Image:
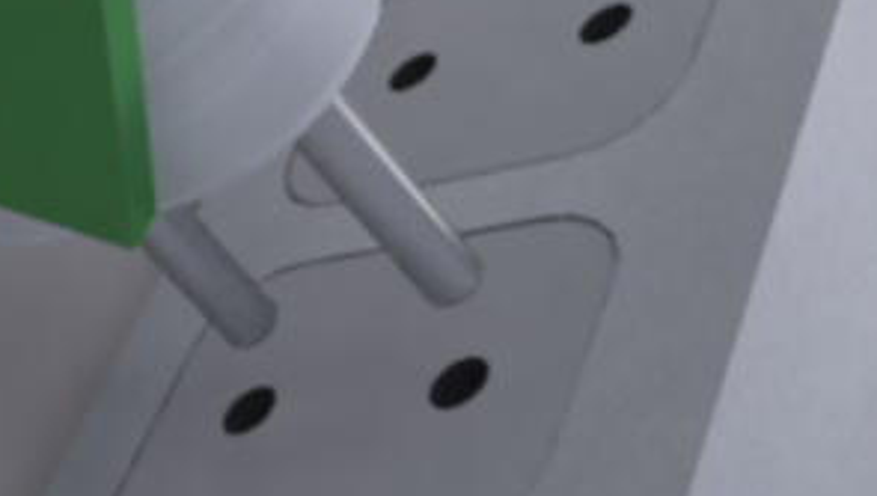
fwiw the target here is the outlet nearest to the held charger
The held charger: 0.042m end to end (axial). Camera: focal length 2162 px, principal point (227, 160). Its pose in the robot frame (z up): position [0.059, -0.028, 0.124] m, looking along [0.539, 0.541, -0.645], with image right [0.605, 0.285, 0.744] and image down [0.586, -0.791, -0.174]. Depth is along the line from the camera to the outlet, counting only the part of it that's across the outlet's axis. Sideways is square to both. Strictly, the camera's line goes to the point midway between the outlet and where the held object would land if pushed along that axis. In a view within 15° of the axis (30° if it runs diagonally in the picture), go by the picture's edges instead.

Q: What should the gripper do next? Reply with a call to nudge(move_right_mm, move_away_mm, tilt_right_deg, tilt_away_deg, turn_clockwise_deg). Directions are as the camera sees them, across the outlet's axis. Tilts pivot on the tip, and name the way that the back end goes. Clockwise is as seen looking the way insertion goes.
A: nudge(-4.0, 3.8, 3, -4, -3)
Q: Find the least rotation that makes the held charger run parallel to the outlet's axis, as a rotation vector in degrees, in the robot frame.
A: [1, 5, 1]
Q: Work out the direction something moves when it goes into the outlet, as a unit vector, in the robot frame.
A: [0.99, -0.15, 0.00]
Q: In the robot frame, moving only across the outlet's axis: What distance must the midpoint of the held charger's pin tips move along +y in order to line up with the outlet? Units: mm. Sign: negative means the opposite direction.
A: 0
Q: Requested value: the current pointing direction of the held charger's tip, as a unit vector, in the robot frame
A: [0.98, -0.17, 0.09]
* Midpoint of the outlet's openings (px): (350, 397)
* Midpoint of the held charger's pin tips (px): (354, 309)
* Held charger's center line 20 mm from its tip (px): (171, 101)
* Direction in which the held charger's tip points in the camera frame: [0.61, 0.70, 0.38]
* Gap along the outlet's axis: 8 mm
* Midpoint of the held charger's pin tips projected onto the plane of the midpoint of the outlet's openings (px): (413, 385)
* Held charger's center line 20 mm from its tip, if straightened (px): (188, 99)
